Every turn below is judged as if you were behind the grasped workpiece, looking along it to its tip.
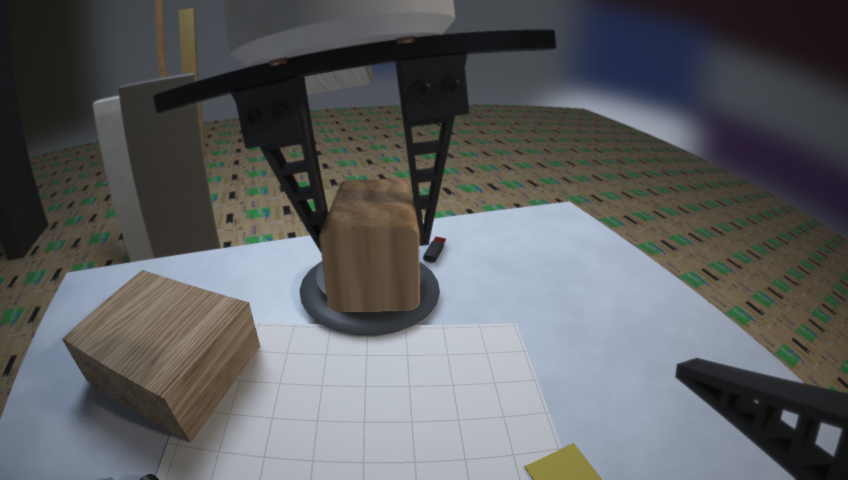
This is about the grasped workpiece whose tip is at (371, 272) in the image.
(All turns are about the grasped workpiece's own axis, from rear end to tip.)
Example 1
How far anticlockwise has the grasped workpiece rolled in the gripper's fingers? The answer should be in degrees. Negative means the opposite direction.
7
